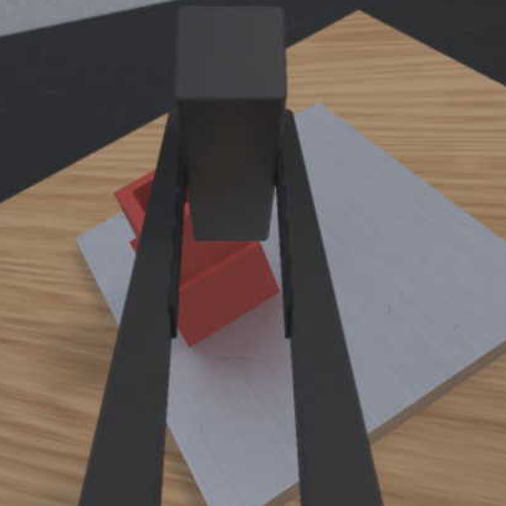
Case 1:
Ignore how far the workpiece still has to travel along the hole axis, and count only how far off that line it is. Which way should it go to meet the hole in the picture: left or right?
Left
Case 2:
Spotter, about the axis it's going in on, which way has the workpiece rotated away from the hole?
Clockwise
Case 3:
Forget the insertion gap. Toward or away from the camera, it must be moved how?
Away from the camera
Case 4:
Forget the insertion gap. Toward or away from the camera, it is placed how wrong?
Too much toward the camera
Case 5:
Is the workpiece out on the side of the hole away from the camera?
No
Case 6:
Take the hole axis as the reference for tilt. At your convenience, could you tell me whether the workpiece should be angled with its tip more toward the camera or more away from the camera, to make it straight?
Toward
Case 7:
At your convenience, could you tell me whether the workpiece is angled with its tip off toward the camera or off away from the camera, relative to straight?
Away
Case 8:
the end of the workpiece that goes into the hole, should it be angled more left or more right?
right
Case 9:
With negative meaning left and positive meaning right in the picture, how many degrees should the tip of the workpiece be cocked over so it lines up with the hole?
6°
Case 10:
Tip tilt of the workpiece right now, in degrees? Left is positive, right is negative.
+6°
